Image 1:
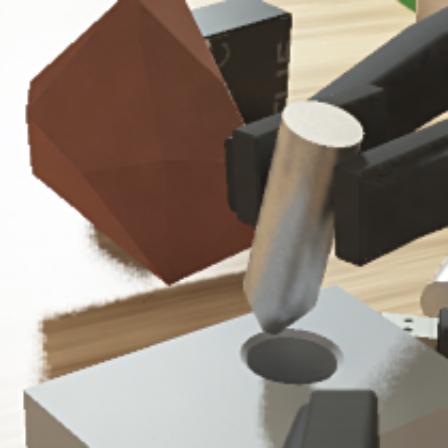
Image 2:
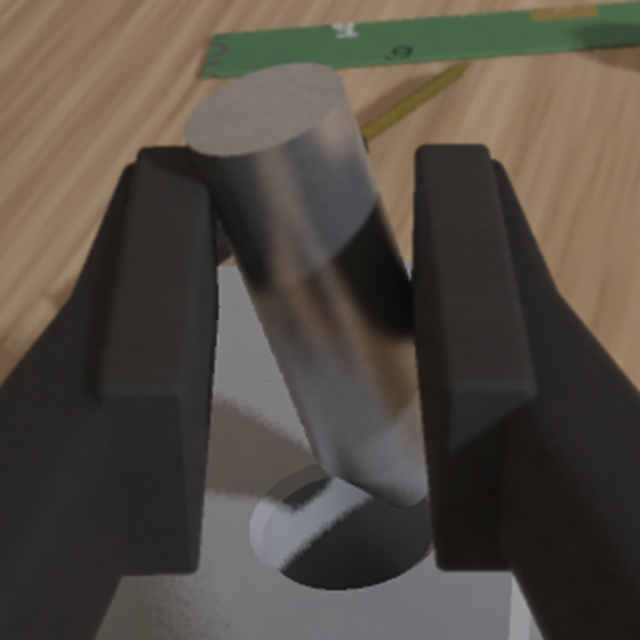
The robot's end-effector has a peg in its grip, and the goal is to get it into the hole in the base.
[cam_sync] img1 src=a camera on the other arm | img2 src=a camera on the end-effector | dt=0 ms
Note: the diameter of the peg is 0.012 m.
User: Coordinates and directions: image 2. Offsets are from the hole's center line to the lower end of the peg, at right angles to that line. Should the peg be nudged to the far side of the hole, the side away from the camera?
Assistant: Yes
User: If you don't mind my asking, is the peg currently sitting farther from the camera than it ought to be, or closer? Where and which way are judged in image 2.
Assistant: closer
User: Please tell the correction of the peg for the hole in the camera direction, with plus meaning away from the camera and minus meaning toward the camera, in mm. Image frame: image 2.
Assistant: +0.6 mm
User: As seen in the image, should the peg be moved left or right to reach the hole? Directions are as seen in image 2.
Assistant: Left
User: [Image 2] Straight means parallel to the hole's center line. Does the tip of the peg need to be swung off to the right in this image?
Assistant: No.
